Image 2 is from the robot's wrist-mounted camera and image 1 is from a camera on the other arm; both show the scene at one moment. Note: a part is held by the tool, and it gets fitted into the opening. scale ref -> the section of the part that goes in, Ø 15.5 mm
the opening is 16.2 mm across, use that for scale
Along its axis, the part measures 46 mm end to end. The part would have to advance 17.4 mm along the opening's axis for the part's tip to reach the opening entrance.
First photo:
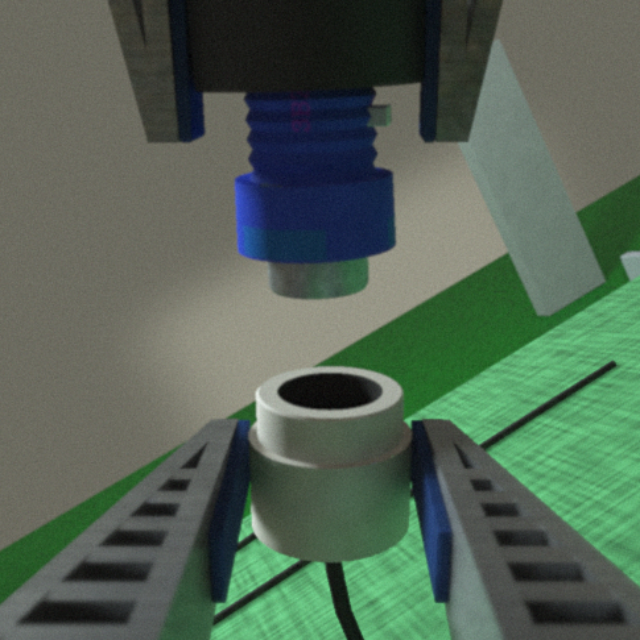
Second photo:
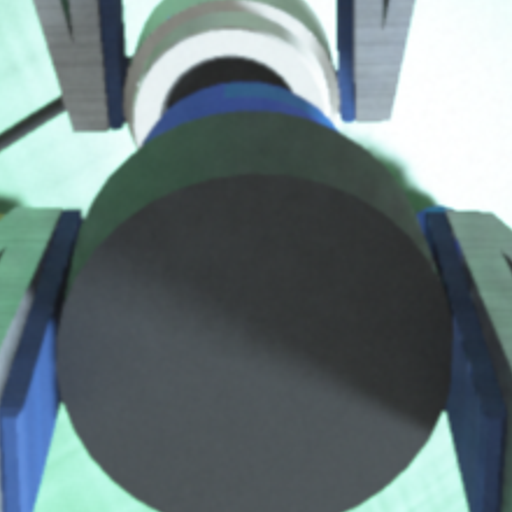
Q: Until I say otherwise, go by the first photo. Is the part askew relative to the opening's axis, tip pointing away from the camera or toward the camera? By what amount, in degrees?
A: 0°
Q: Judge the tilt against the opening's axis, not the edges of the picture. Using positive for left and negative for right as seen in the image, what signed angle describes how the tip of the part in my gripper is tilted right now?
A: -2°
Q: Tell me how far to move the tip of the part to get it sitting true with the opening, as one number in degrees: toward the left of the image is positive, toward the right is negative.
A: 2°
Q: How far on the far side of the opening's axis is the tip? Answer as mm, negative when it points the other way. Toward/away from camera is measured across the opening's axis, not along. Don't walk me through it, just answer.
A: -0.2
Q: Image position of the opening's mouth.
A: (330, 390)
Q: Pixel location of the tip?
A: (319, 286)
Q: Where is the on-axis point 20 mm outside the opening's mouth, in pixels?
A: (329, 269)
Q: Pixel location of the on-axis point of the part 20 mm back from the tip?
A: (312, 153)
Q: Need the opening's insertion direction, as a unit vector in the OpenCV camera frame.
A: [0.00, 0.93, 0.36]
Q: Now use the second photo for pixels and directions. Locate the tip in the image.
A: (242, 170)
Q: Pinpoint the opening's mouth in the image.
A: (230, 123)
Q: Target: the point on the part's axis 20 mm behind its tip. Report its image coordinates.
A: (247, 239)
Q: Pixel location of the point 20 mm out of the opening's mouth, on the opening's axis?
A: (227, 181)
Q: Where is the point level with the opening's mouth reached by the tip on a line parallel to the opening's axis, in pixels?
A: (244, 120)
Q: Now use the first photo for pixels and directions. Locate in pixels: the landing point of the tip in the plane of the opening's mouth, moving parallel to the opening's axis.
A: (320, 391)
